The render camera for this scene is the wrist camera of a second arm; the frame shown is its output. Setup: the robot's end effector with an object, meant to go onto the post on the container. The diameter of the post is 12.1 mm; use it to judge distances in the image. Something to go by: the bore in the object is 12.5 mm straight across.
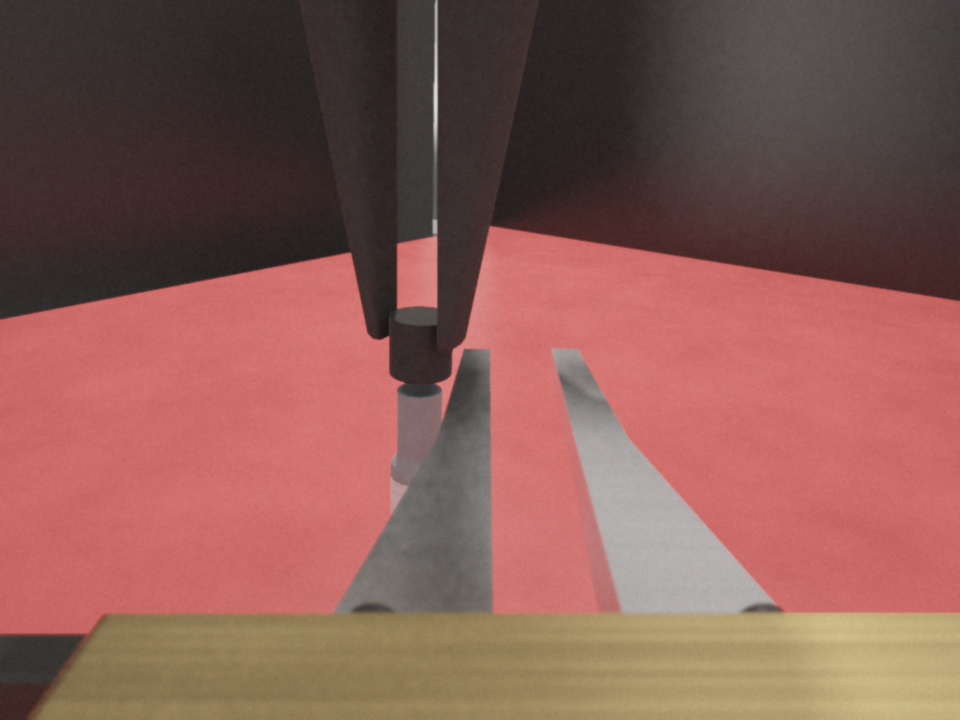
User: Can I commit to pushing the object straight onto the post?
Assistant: Yes. It's lined up and straight, so guide it straight on.
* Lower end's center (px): (420, 373)
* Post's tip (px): (419, 389)
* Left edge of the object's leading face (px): (389, 372)
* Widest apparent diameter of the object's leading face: 63 px
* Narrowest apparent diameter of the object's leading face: 23 px
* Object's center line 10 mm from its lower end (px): (421, 337)
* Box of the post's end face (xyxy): [396, 380, 442, 398]
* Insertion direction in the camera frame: [-0.04, 0.94, 0.35]
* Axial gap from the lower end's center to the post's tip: 5 mm
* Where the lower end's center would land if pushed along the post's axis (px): (420, 388)
